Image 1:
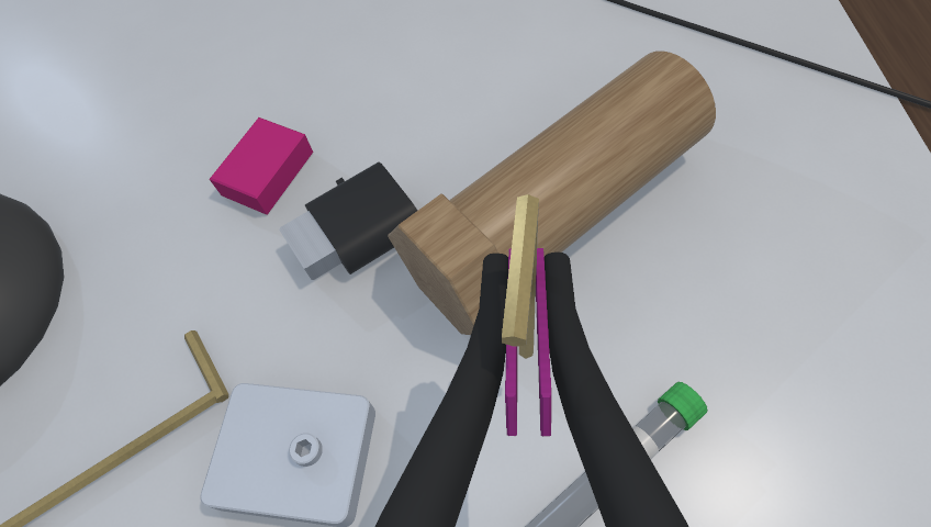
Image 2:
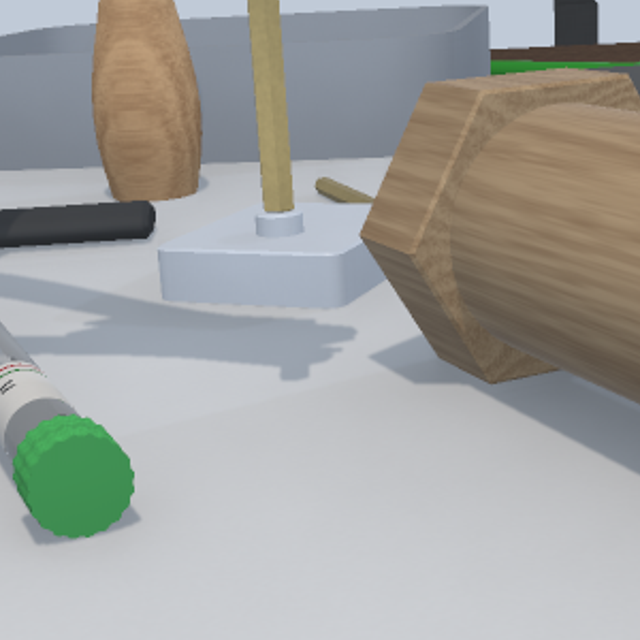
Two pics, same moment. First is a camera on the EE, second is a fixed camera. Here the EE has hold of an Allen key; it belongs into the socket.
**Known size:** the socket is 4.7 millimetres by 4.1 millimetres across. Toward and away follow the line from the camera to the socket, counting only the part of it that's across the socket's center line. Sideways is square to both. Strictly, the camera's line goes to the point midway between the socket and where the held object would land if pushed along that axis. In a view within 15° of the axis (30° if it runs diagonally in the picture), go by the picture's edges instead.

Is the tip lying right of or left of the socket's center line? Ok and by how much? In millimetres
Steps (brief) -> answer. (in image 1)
Tip at (526, 351), socket at (303, 448)
Gap along the axis ≈ 11.7 mm
Pushed straight in, it lands at (526, 366)
Its miss has a component of 234.6 px right
Scale that way ≈ 3.83 px/mm
Offset = 234.6 / 3.83 = 61.3 mm
=> 61.3 mm right
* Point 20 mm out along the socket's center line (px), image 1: (277, 429)
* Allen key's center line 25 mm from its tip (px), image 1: (526, 311)
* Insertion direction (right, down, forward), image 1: [0.08, 0.47, 0.88]
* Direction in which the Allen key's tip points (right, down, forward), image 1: [0.08, 0.47, 0.88]
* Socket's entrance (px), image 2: (278, 211)
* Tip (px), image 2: (278, 209)
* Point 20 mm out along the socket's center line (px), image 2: (269, 90)
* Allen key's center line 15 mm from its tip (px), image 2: (269, 86)
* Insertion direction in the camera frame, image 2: [0.06, 0.96, 0.27]
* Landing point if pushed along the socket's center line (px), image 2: (286, 302)
